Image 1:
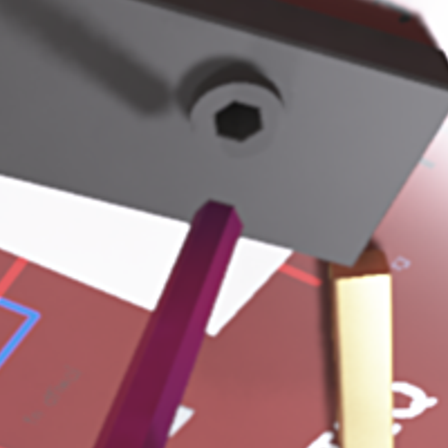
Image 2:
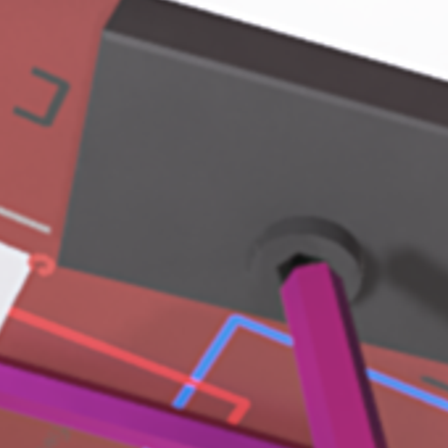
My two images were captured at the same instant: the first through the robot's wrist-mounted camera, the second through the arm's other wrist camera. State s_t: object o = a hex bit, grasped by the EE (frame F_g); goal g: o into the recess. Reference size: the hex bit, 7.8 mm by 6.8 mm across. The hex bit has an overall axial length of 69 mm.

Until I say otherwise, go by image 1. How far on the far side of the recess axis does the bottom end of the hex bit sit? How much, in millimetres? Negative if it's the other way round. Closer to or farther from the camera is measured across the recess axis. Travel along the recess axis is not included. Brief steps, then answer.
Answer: Image 1: tip at (220, 217), recess at (237, 121)
Image 2: tip at (310, 281), recess at (305, 275)
Let g be the gap along the axis, d the offset away from image 1's camera, and s the offset to the right in image 1
s ≈ -4.7 mm
In image 1 it looks 14.0 mm out along the axis: 0.65 g + 0.76 d + 0.02 s = 14.0
In image 2 it looks 0.5 mm out along the axis: 0.71 g - 0.65 d + 0.27 s = 0.5
Solving: g = 10.9 mm, d = 9.2 mm
Answer: 9.2
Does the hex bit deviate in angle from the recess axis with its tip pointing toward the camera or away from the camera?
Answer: away
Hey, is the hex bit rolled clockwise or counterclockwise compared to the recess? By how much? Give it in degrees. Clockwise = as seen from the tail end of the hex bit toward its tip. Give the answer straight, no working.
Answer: counterclockwise, 16°
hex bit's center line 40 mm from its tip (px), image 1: (137, 426)
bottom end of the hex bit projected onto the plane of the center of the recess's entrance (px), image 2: (323, 222)
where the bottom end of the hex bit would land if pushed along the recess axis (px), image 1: (214, 168)
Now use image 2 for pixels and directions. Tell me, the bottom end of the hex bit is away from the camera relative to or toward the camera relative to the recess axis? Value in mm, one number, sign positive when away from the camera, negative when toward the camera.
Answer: -10.3
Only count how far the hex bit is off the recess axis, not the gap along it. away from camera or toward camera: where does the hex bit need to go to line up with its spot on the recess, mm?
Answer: away from camera, 10.3 mm
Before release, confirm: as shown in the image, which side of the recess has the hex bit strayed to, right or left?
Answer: Right
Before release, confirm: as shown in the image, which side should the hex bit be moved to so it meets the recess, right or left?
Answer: Left
